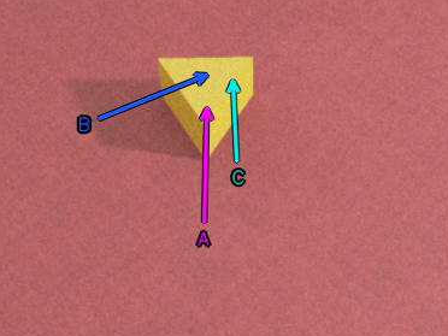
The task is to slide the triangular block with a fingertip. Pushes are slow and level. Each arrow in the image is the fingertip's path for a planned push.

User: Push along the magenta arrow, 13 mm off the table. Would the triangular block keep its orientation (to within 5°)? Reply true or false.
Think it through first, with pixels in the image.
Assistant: The push goes from [204, 221] to [206, 109].
In the image, it goes mostly up.
The center of mass is at [205, 97].
The push's line passes through the center of mass.
Pushing up, through the center of mass, slides it with almost no turn.
Answer: true
